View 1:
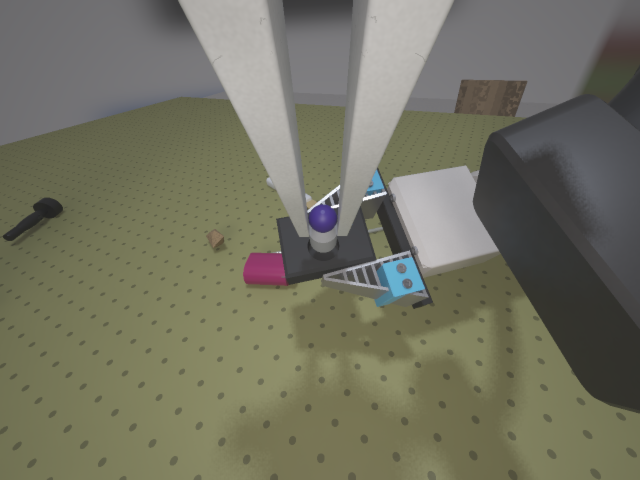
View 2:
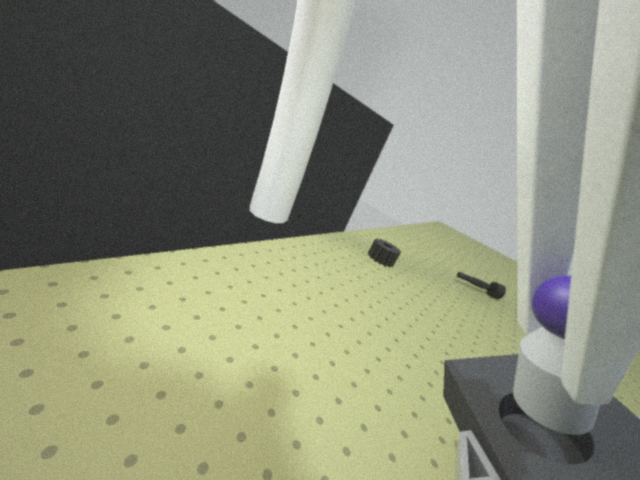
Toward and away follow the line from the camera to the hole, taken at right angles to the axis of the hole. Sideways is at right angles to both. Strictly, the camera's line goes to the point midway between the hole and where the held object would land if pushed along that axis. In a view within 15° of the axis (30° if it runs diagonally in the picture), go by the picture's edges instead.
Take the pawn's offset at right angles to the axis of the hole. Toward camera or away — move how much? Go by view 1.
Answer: 0.7 mm toward the camera.
